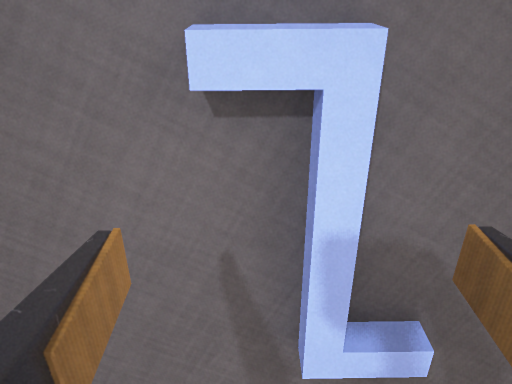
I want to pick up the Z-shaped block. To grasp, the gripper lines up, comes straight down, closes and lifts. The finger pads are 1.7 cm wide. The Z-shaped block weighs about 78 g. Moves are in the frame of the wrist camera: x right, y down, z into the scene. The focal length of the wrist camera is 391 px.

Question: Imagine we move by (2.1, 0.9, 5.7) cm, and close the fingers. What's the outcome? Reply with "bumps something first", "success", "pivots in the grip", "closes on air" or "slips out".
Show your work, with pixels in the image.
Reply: Open fingertips: (228, 255) and (438, 252)
Their height above the table: 2.3 cm
Way in: clear.
Between the pads: nothing. They close 0.4 cm short of it.
Answer: closes on air
